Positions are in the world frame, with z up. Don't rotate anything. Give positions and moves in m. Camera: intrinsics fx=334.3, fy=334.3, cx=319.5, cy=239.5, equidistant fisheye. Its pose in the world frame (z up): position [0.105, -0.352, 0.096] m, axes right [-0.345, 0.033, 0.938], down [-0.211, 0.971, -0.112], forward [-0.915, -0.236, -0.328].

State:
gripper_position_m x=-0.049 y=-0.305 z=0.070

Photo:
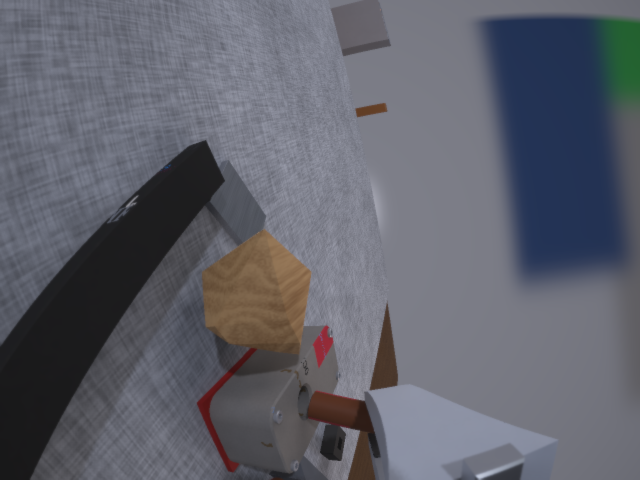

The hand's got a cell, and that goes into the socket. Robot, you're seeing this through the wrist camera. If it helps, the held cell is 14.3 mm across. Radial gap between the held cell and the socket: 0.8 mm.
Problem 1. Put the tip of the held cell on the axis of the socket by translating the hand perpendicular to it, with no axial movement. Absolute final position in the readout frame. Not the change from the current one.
x=-0.049 y=-0.306 z=0.070
